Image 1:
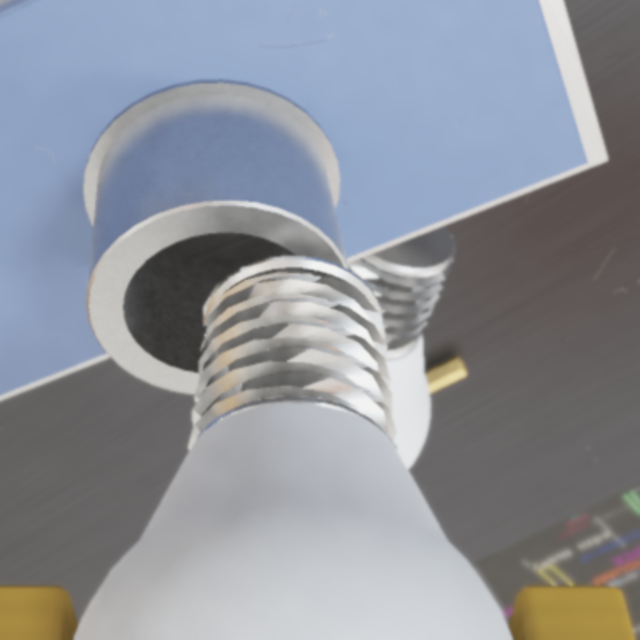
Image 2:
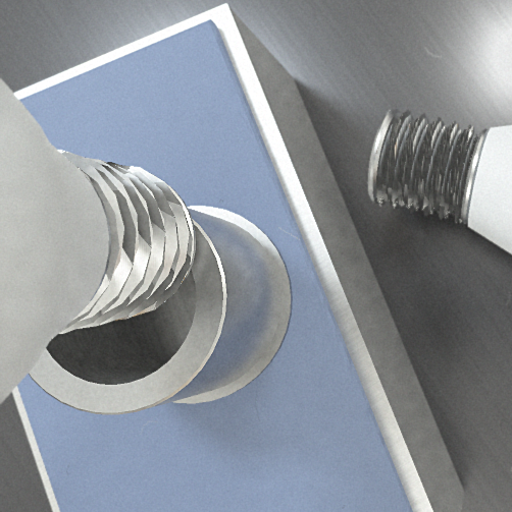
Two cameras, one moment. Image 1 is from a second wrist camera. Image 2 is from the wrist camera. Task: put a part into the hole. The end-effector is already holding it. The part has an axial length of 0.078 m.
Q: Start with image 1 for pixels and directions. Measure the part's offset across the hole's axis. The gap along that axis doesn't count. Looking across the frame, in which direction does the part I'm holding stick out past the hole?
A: To the right.

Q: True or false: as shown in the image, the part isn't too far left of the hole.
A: True

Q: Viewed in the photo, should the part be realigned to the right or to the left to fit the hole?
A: Left

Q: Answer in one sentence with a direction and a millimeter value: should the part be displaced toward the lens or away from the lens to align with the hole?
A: It should be displaced 2.2 mm toward the lens.

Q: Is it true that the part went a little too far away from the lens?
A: Yes

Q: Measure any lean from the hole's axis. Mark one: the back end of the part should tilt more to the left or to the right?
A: right

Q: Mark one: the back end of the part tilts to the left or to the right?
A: left
